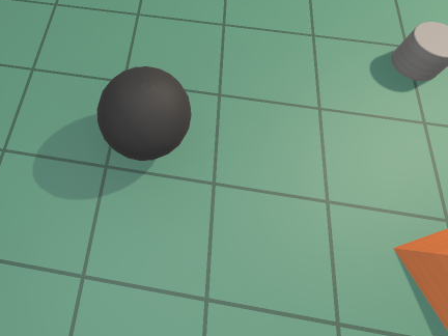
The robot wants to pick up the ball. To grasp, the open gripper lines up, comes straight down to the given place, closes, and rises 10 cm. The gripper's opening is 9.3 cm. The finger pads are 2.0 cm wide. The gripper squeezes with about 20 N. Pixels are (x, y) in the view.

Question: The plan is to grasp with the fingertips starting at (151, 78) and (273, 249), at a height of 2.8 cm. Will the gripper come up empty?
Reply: Yes.
